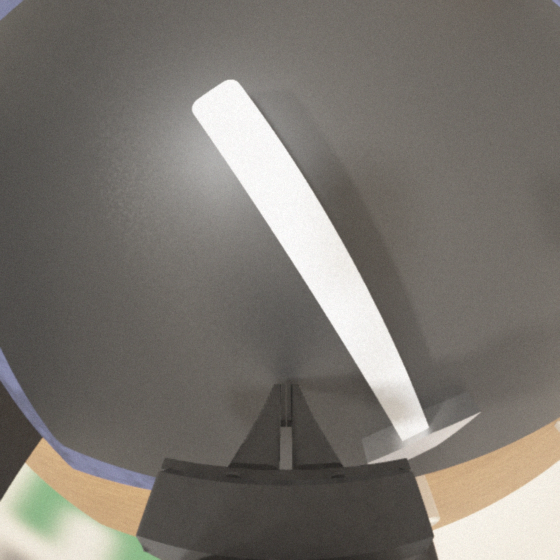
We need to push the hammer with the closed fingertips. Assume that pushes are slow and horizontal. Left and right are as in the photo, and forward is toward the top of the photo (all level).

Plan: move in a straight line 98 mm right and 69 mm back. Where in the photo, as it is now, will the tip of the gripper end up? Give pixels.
(418, 443)

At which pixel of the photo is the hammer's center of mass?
(407, 425)

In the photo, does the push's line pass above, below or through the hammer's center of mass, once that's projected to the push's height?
Below it

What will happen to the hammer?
It slides, and turns counterclockwise by about 35° (seen from above).

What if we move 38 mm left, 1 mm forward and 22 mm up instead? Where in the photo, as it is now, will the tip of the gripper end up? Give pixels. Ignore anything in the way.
(202, 413)

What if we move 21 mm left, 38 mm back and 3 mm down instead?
(250, 427)

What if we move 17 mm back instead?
(285, 409)
